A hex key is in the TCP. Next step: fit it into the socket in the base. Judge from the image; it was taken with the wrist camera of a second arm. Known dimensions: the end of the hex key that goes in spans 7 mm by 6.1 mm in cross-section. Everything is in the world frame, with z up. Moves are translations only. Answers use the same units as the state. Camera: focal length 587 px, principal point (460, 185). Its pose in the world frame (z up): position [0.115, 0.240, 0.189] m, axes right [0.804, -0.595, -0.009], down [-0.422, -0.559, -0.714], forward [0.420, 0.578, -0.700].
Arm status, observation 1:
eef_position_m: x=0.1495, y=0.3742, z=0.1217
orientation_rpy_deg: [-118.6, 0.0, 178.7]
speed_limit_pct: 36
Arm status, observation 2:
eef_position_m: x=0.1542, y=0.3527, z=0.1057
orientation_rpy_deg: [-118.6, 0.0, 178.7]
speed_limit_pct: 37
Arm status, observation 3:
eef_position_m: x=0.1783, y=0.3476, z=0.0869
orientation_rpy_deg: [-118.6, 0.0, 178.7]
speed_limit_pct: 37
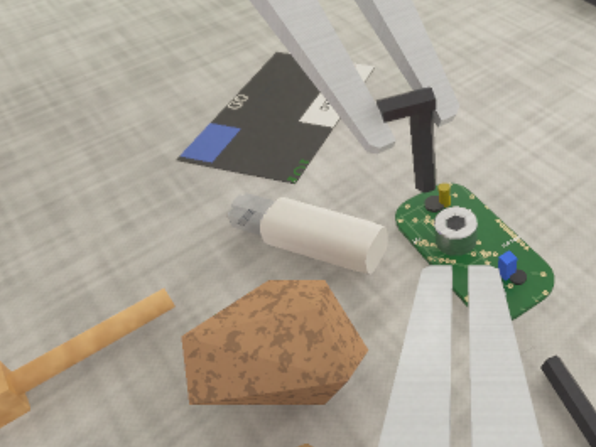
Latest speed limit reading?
37%
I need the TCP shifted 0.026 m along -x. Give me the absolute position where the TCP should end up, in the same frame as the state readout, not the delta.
x=0.1523, y=0.3476, z=0.0869
